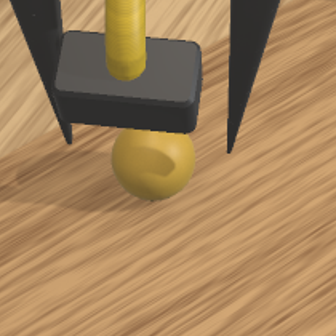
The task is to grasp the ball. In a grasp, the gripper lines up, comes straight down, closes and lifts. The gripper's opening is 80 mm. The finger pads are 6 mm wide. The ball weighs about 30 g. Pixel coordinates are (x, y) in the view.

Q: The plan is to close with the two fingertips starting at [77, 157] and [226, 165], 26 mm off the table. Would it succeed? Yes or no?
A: Yes
